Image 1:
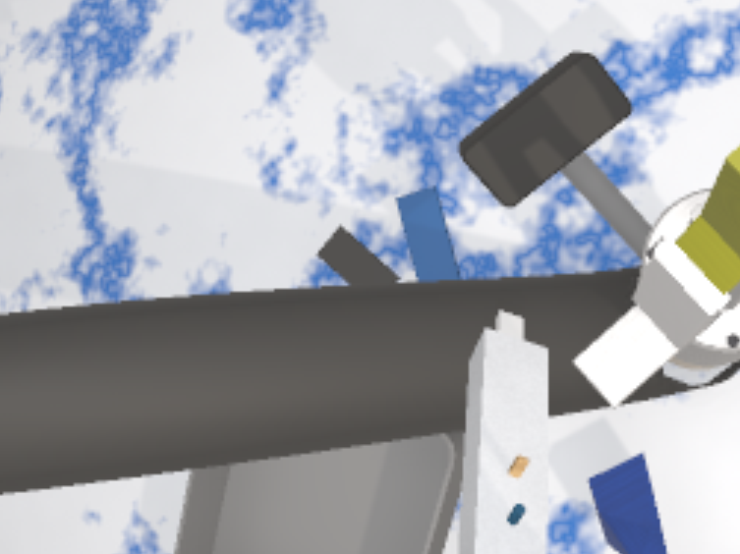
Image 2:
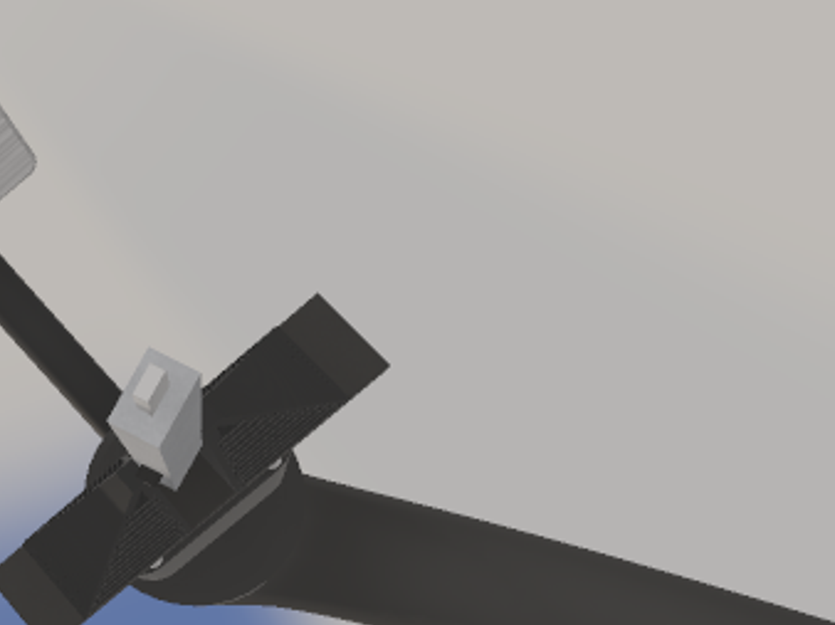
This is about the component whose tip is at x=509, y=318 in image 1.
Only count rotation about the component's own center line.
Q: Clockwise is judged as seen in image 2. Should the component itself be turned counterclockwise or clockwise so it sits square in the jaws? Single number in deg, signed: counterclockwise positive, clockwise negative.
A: -20.4

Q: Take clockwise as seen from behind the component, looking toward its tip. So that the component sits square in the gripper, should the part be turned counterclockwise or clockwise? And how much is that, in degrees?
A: Counterclockwise, 20.4°

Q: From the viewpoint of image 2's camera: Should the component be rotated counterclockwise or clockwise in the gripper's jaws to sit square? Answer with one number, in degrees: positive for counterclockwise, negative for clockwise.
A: -20.4

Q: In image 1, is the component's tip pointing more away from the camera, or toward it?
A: Away
